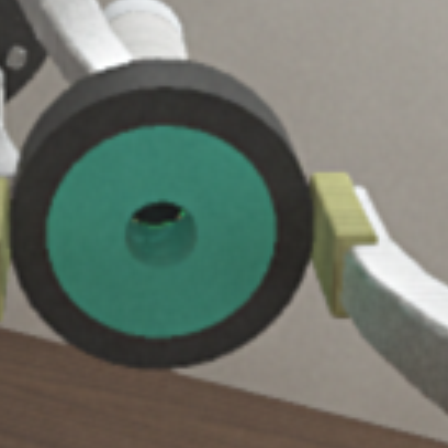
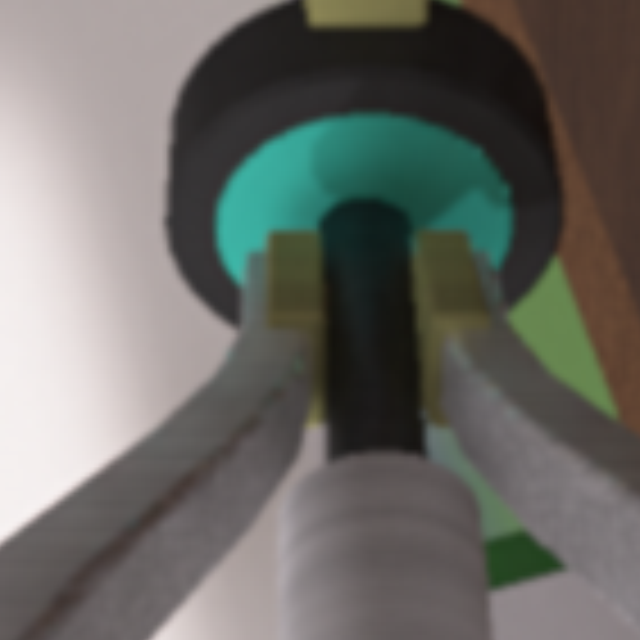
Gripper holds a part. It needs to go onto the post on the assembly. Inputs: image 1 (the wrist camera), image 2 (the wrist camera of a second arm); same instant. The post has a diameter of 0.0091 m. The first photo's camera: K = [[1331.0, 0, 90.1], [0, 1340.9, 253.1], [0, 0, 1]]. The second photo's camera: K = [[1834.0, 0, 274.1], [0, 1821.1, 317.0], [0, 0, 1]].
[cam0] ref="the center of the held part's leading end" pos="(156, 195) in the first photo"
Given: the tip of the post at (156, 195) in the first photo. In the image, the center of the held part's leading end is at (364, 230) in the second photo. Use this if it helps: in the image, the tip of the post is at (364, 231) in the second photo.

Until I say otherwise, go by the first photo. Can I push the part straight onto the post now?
Yes. It's lined up and straight, so slide it straight on.
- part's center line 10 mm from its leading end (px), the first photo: (159, 224)
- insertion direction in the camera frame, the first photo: [0.00, -0.42, 0.91]
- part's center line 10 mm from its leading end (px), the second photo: (361, 165)
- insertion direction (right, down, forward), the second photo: [0.00, 0.71, -0.70]
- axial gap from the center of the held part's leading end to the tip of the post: 0 mm
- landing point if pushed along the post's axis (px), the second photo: (364, 231)
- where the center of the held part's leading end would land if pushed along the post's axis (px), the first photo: (156, 195)

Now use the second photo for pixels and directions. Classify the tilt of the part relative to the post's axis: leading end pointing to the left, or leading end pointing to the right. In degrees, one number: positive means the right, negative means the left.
0
